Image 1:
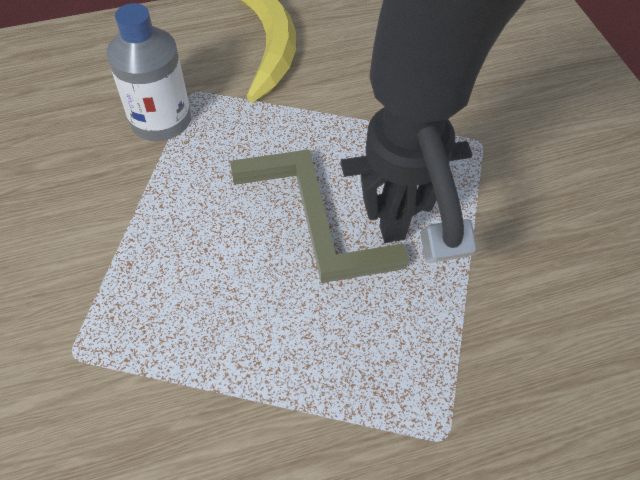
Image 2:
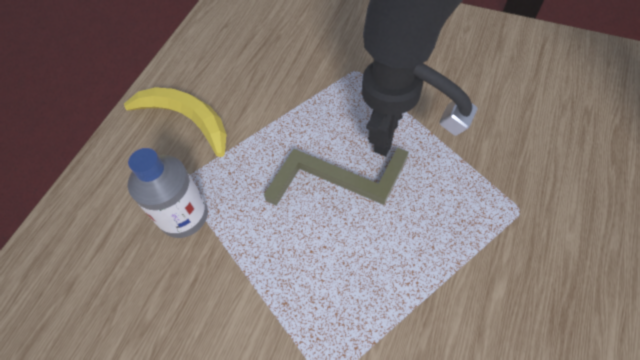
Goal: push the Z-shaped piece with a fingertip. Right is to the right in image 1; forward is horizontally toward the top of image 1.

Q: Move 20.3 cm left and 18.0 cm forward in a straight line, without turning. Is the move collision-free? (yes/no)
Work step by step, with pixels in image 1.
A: Path of the gripper's tip: [392, 233] to [181, 83]
Height above the table: 0.7 cm to 0.7 cm
After 7.3 cm, a finger hits the Z-shaped piece at [319, 190].
Answer: no
